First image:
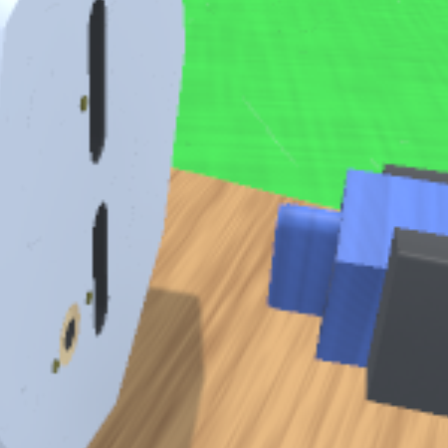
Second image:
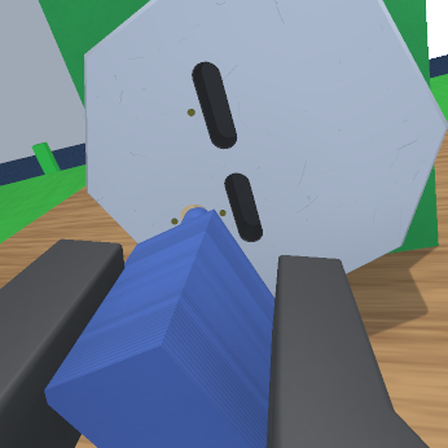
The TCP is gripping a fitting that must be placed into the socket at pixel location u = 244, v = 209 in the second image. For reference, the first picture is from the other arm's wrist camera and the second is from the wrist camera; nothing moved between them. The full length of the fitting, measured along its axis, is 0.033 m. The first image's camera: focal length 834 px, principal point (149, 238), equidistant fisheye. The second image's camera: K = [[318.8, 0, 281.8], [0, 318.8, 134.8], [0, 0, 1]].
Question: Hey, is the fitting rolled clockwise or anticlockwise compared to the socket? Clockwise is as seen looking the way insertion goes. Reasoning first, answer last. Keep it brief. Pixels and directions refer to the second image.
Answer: Across its tip, its midline runs from (193, 208) to (242, 278)
Matched to the socket, that would run from (206, 205) to (231, 281)
So it's rolled about 16° anticlockwise
=> anticlockwise
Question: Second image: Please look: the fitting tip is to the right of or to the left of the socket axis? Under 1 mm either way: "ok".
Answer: left
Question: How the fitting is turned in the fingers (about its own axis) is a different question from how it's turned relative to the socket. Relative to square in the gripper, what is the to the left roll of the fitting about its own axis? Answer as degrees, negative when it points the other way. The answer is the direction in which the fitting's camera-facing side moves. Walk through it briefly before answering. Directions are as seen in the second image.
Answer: Across its tip, its midline runs from (193, 208) to (242, 278)
Square in the fingers, that would run from (219, 204) to (219, 282)
So it's rolled about 32° to the left
=> 32
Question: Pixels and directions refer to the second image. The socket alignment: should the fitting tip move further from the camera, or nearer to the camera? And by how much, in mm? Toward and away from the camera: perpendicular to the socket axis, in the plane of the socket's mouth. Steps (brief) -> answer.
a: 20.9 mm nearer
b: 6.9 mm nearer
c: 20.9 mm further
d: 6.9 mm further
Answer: The second image: tip at (219, 245), socket at (244, 209)
The first image: tip at (273, 257), socket at (100, 271)
Let g be the gap along the axis, d the offset away from the second image's camera, and s the offset to the right in the second image
s ≈ -3.6 mm
In the second image it looks 8.3 mm out along the axis: 0.55 g + 0.83 d + 0.03 s = 8.3
In the first image it looks 23.8 mm out along the axis: 0.97 g + 0.05 d + 0.23 s = 23.8
Solving: g = 25.7 mm, d = -6.9 mm
=> d
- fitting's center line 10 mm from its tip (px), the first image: (342, 269)
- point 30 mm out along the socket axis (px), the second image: (225, 289)
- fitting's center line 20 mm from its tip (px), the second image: (193, 331)
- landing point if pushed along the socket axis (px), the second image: (237, 186)
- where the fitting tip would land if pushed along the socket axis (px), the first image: (99, 229)
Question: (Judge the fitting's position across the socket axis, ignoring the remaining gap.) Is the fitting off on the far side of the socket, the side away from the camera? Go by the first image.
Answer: No
